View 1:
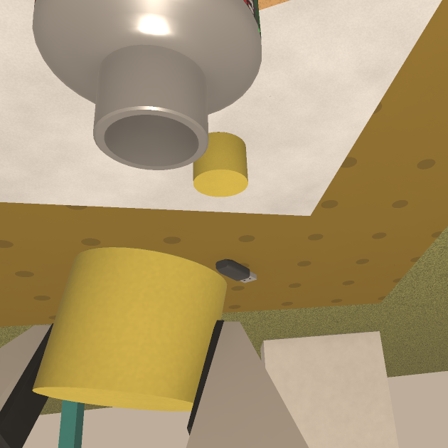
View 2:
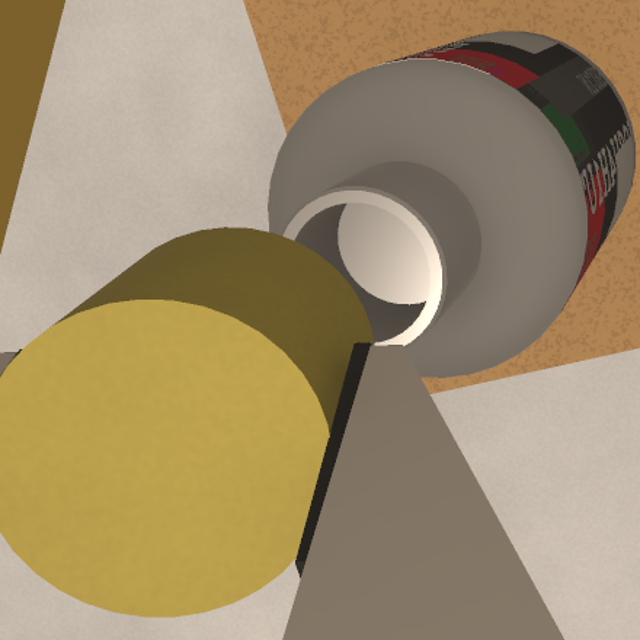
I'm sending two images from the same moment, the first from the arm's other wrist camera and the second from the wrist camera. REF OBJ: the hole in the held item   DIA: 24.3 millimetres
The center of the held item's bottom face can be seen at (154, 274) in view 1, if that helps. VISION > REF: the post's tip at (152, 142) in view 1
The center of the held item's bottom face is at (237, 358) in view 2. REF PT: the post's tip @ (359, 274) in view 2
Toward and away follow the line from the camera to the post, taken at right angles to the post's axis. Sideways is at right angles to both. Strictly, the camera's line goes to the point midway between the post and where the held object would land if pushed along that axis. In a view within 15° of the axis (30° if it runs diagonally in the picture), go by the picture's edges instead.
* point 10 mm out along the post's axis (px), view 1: (151, 182)
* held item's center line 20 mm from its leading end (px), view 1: (127, 382)
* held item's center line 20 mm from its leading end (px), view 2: (170, 446)
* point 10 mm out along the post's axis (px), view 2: (327, 298)
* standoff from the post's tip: 30.2 mm
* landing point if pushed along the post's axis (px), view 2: (353, 270)
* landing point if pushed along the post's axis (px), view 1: (157, 143)
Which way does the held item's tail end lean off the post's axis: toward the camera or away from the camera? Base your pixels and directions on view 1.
away
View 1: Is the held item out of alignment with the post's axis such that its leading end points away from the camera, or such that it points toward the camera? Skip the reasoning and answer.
toward
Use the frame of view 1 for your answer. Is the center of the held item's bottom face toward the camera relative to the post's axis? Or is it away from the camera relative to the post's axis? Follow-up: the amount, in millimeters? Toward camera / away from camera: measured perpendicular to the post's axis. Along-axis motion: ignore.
away, 0.2 mm
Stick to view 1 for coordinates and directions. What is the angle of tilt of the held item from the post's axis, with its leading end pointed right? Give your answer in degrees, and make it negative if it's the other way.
11
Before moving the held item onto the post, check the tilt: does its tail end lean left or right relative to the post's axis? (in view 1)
left
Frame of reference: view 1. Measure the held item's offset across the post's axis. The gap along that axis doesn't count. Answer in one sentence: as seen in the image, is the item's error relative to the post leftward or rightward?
Its error is rightward.
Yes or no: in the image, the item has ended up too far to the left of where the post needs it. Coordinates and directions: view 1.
No
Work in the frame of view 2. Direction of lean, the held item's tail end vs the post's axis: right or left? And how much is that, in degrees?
right, 12 deg
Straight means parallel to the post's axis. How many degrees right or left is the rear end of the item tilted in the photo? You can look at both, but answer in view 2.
12° right.
